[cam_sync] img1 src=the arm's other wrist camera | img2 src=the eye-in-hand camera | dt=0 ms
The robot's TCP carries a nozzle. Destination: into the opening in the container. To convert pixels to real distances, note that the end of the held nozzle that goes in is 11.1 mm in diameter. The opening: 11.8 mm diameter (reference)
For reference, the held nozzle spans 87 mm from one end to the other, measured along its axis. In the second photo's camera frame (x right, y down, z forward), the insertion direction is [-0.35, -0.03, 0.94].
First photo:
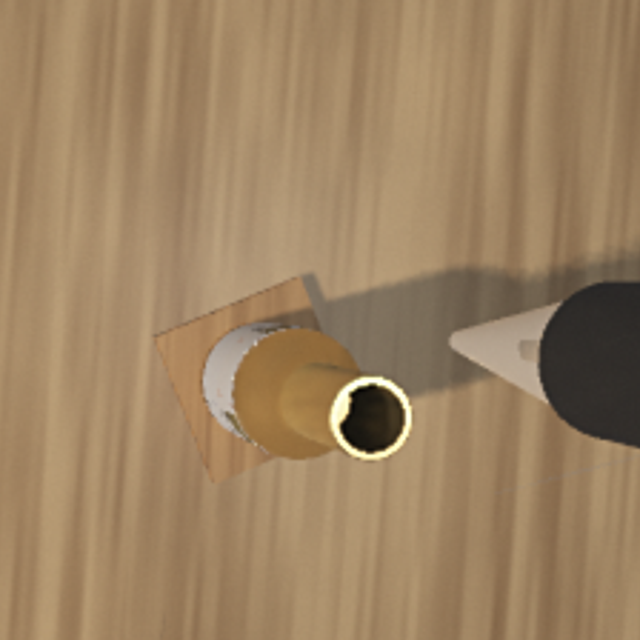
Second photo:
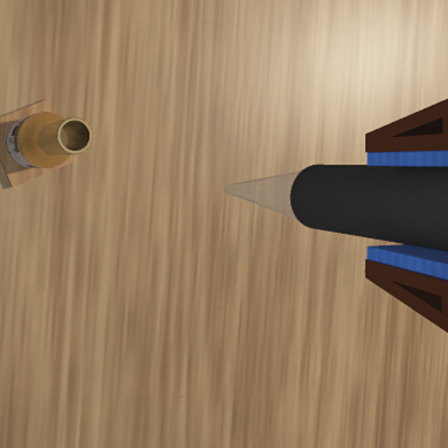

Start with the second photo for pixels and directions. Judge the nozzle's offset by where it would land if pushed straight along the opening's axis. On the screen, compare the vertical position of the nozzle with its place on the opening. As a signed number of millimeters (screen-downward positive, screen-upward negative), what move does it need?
-17.1 mm
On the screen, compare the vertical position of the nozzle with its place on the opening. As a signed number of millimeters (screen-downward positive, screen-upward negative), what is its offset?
+17.1 mm
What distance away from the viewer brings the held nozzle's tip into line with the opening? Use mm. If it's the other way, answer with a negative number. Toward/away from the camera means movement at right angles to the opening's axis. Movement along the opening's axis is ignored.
-16.1
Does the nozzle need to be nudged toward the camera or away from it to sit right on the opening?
Toward it
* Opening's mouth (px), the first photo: x=371, y=418
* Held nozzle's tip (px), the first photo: x=459, y=341
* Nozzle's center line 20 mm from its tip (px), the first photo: x=534, y=350
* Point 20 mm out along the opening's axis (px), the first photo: x=408, y=430
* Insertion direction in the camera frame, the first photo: [-0.11, -0.02, 0.99]
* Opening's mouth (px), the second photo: x=75, y=135
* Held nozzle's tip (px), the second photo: x=227, y=188
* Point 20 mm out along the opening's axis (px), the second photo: x=89, y=133
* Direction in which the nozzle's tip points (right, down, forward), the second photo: [-0.35, -0.03, 0.94]
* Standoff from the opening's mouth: 89.6 mm
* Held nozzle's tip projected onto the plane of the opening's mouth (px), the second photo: x=115, y=179
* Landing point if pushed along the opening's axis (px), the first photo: x=273, y=317
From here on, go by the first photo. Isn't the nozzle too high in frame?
Yes
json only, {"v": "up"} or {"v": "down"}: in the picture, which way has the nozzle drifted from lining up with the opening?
{"v": "up"}
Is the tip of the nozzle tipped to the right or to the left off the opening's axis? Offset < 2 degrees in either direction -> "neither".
neither
